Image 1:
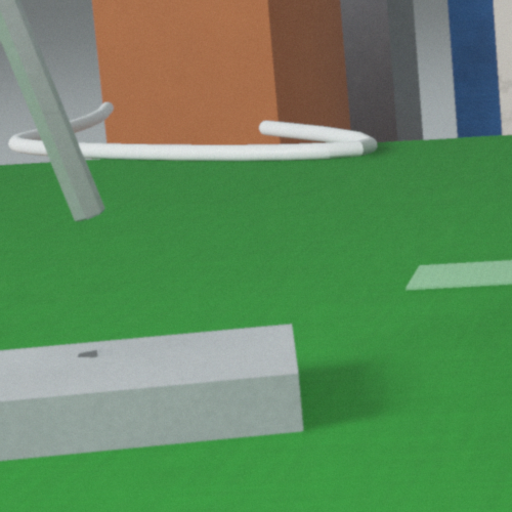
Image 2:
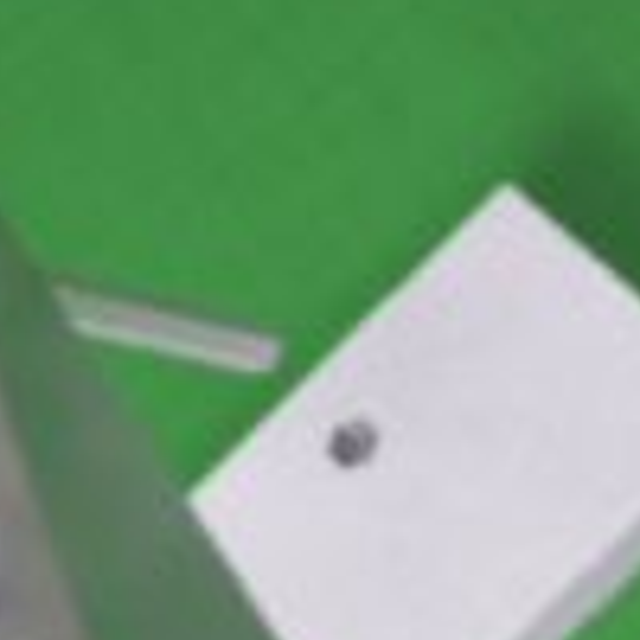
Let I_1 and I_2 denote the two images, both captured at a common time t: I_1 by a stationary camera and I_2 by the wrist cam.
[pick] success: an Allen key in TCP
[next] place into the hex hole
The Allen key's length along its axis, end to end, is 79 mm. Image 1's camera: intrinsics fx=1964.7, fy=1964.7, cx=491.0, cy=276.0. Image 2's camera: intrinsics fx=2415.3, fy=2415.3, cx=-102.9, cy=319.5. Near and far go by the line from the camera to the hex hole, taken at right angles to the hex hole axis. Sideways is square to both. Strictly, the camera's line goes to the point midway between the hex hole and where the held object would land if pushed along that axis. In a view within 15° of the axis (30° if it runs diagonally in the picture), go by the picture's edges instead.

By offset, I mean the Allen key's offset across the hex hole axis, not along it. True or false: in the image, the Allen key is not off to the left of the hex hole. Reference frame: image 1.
True
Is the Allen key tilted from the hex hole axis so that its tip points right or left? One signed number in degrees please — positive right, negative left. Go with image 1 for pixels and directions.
16
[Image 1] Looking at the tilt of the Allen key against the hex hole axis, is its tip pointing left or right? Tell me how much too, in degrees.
right, 16°
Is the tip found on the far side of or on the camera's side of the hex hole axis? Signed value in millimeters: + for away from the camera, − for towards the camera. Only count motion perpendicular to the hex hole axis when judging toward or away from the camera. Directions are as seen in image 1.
2
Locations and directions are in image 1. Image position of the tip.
(90, 216)
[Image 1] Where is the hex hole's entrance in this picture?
(95, 353)
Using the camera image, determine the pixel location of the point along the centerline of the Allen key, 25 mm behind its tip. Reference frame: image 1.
(11, 22)
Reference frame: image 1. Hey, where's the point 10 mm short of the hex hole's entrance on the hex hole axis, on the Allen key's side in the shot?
(87, 273)
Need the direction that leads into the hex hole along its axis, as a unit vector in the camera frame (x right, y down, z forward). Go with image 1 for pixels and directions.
[0.07, 0.98, 0.17]
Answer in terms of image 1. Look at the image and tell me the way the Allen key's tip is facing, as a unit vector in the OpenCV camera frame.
[0.34, 0.92, 0.21]
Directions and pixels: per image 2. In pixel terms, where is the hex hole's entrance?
(353, 443)
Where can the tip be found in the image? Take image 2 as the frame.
(263, 347)
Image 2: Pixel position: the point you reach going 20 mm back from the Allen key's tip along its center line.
(99, 307)
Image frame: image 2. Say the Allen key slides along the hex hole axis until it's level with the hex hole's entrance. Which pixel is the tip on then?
(347, 419)
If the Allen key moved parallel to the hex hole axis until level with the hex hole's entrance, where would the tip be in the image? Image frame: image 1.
(104, 349)
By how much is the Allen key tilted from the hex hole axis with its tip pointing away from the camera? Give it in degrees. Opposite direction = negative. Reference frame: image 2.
0
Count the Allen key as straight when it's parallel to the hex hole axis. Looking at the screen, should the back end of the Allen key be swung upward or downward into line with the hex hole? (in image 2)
upward
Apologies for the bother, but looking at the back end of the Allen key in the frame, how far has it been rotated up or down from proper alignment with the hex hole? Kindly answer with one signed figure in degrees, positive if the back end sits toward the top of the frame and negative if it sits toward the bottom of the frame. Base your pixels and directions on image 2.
-16°
